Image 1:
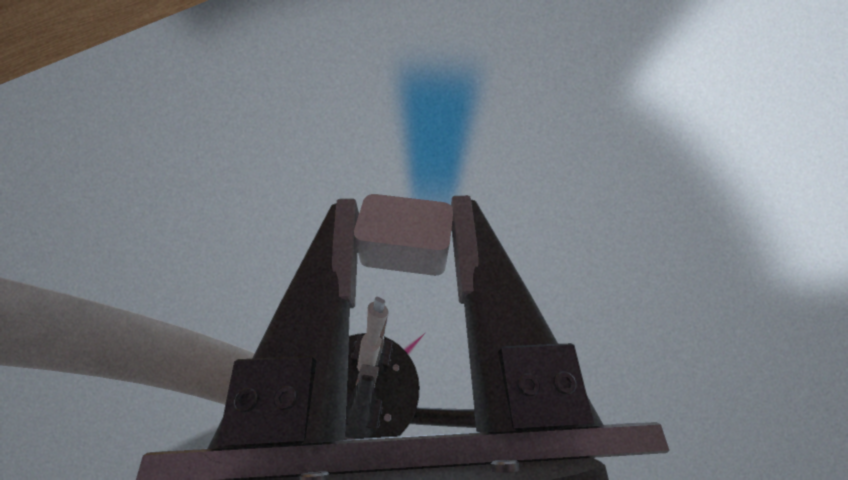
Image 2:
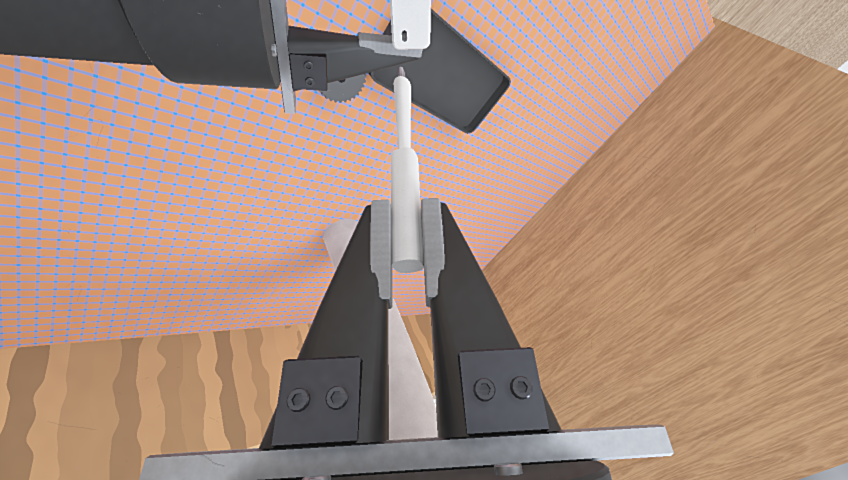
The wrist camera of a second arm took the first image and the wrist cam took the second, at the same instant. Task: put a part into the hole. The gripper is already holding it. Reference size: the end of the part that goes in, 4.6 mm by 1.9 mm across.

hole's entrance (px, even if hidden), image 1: (381, 254)
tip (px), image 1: (380, 299)
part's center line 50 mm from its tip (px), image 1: (371, 342)
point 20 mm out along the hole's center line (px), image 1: (384, 282)
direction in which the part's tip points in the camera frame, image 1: [0.19, -0.58, -0.79]
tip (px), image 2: (401, 71)
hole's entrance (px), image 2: (404, 36)
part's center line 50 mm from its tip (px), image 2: (404, 160)
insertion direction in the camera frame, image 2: [-0.09, -0.79, 0.61]
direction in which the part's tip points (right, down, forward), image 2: [-0.05, -0.87, 0.49]
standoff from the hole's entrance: 30 mm
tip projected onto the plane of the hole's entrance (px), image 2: (399, 40)
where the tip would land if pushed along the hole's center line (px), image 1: (374, 260)
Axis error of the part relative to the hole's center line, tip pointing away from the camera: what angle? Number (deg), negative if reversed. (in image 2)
-8
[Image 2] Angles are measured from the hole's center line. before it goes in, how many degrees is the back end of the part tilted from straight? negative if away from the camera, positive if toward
-8°
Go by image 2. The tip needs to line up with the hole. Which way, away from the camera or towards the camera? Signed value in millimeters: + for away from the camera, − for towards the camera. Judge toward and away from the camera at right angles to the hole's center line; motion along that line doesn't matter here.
-2
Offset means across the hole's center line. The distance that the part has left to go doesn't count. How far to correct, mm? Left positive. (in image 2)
-3 mm
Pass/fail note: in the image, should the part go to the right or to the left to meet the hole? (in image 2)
To the right
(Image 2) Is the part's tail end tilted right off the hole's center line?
no
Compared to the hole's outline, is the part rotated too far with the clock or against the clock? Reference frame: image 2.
against
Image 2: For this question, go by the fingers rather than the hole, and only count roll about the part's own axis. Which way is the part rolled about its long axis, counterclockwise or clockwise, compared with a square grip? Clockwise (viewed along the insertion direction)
counterclockwise
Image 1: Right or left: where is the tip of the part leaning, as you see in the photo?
right
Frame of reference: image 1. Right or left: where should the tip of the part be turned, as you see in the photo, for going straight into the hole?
left
